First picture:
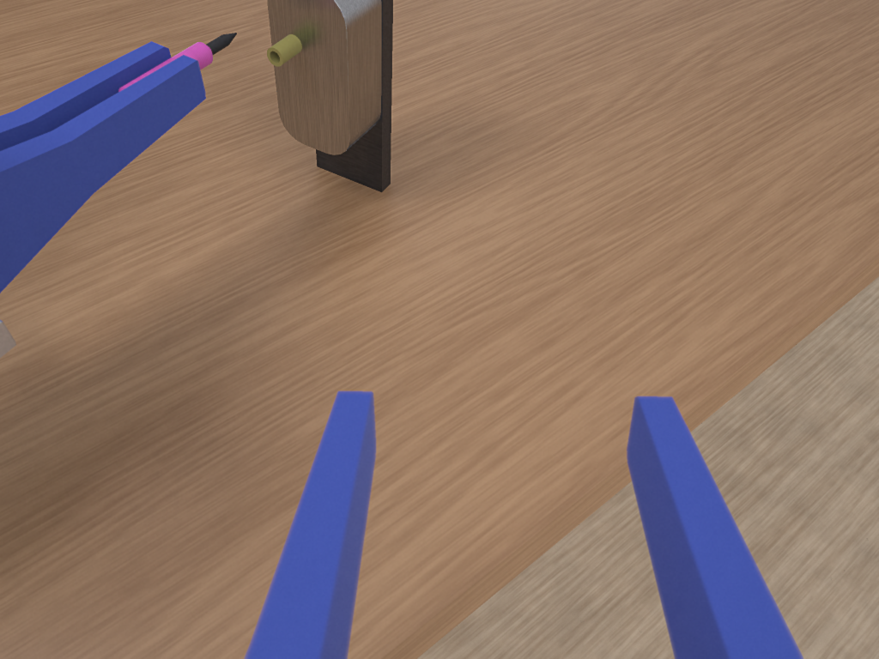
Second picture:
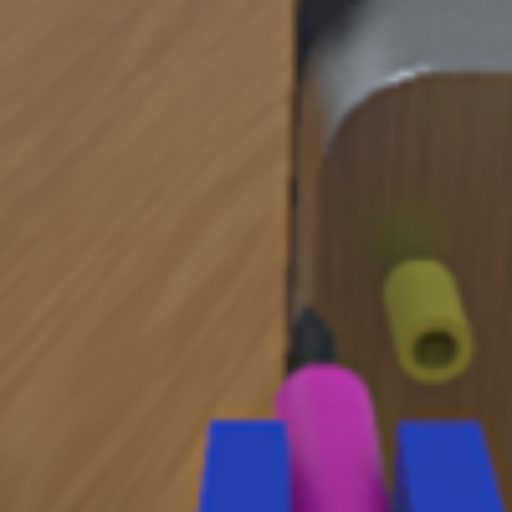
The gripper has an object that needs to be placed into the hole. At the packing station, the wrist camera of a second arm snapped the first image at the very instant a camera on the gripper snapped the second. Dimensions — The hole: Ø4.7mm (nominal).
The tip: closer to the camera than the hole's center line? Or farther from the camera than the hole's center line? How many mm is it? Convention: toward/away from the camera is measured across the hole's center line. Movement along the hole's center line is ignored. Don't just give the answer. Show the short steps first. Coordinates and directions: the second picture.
The second picture: tip at (306, 307), hole at (435, 349)
The first picture: tip at (236, 33), hole at (274, 57)
Let g be the gap along the axis, d the offset away from the second picture's camera, and s the offset to the right in the second picture
s ≈ -11.3 mm
In the second picture it looks -7.0 mm out along the axis: 0.52 g + 0.85 d + 0.05 s = -7.0
In the first picture it looks 6.9 mm out along the axis: 0.74 g + 0.31 d - 0.6 s = 6.9
Solving: g = 4.5 mm, d = -10.3 mm
Answer: 10.3 mm closer
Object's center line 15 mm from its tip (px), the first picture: (209, 49)
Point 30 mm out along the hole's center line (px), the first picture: (223, 92)
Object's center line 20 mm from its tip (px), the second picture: (323, 417)
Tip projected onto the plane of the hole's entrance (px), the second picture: (303, 285)
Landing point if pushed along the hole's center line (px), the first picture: (244, 28)
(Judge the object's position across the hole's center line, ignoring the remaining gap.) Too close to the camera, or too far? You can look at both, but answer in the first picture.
Too far.
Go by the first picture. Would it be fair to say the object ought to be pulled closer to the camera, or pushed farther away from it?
pulled
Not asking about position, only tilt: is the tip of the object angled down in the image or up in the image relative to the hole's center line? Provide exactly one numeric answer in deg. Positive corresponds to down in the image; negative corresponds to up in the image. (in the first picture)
1
